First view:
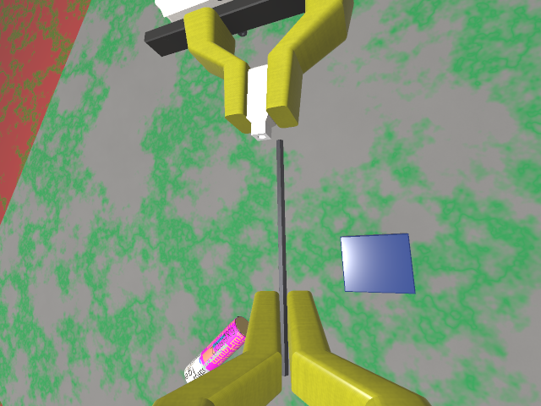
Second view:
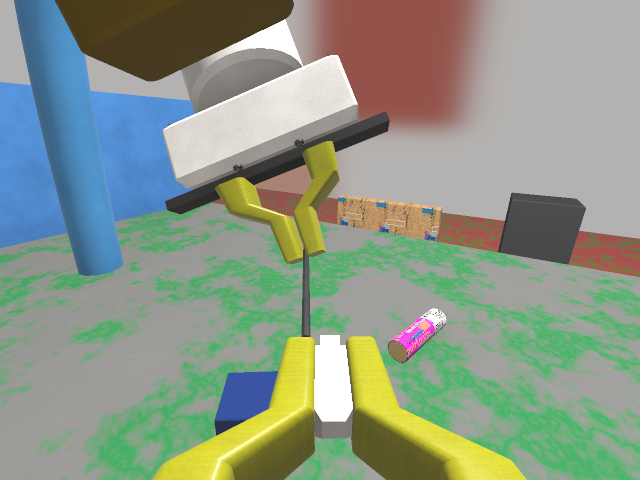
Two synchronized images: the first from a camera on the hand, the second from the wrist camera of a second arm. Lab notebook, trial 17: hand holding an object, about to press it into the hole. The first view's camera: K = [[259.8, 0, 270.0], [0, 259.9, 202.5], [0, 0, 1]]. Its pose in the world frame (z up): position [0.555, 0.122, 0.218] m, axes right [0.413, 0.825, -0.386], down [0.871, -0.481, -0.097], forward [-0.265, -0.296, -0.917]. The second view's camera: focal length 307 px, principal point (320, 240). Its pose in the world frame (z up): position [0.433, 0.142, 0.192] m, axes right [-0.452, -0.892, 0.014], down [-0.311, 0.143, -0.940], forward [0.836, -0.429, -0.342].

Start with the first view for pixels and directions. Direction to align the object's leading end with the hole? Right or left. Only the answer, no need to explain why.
Left

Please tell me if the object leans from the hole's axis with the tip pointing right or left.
Left

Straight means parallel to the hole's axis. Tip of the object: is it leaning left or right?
Left.

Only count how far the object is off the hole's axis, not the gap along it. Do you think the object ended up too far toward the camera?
Yes

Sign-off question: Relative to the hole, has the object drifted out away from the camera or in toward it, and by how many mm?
In toward the camera, 2.6 mm

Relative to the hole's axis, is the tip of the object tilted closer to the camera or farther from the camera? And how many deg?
1 degree farther

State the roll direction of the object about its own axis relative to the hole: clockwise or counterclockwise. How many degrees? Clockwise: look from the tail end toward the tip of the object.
Unclear from this view: somewhere between 24 degrees clockwise and 6 degrees counterclockwise. A closer look or another angle would help.

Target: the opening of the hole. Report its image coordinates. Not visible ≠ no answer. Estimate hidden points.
(261, 137)

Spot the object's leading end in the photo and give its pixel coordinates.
(279, 140)

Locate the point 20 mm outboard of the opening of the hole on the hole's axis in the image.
(260, 186)

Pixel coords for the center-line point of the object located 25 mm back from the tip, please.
(281, 204)

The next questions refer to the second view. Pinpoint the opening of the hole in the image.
(329, 343)

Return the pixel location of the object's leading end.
(306, 338)

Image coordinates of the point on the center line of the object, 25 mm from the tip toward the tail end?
(306, 295)

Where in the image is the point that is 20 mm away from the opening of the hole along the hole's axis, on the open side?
(328, 306)

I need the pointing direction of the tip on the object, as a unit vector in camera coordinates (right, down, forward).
[0.04, 0.39, -0.92]

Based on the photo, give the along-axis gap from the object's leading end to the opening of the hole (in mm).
2.5

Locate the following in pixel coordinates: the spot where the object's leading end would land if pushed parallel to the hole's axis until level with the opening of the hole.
(305, 343)

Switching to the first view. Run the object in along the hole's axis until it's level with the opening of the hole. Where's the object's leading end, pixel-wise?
(279, 134)
